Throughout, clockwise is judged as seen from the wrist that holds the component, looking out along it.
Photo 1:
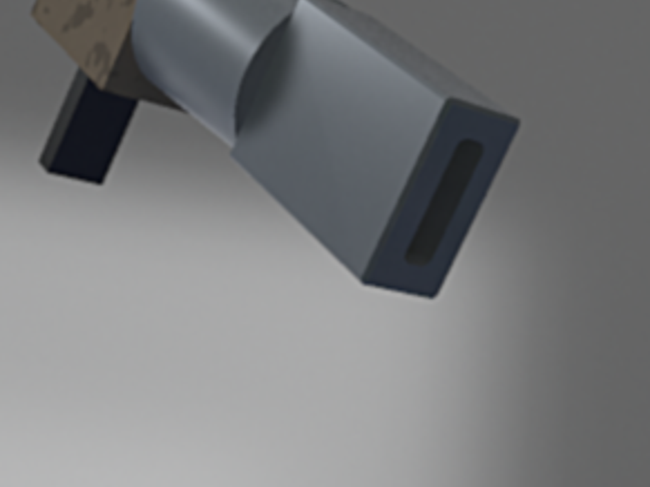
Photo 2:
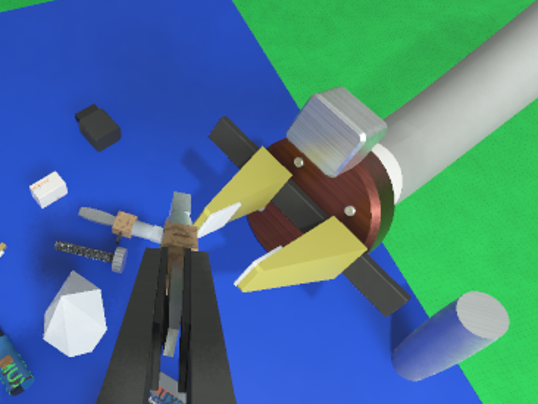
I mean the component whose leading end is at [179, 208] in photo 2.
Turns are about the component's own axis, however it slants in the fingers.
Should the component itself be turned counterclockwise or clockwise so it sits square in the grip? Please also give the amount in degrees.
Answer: Counterclockwise, 7 degrees
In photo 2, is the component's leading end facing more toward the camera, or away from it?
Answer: Away
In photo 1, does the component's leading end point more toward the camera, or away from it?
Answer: Toward
